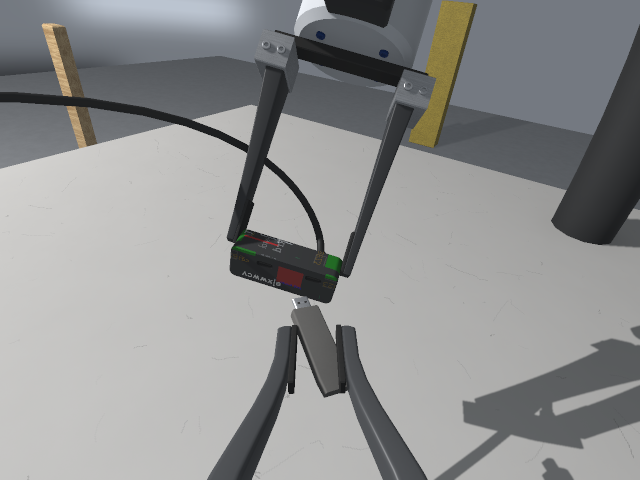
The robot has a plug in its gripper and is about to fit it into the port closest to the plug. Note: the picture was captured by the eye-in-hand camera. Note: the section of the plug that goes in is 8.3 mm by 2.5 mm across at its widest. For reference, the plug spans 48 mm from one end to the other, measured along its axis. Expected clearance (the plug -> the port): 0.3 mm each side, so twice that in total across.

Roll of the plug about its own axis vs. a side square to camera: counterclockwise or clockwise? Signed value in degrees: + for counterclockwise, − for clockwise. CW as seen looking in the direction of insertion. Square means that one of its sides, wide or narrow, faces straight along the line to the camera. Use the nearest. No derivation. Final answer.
-25

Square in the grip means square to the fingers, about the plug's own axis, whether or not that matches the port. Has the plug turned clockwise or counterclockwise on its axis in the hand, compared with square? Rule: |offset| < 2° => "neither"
clockwise

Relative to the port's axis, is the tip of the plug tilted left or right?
left

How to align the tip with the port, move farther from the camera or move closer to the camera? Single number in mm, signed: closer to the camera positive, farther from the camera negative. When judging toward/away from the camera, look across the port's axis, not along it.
3

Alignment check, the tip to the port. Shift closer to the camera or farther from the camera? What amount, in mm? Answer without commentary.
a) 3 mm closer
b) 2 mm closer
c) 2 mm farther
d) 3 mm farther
a
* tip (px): (299, 298)
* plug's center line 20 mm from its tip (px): (313, 333)
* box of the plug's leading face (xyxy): [291, 296, 307, 301]
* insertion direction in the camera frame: [0.20, -0.58, 0.79]
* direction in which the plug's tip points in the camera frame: [-0.37, -0.68, 0.63]
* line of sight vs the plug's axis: 58°

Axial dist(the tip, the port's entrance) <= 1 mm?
no
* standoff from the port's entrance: 12 mm
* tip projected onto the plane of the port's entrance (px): (305, 281)
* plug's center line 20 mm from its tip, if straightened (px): (288, 330)
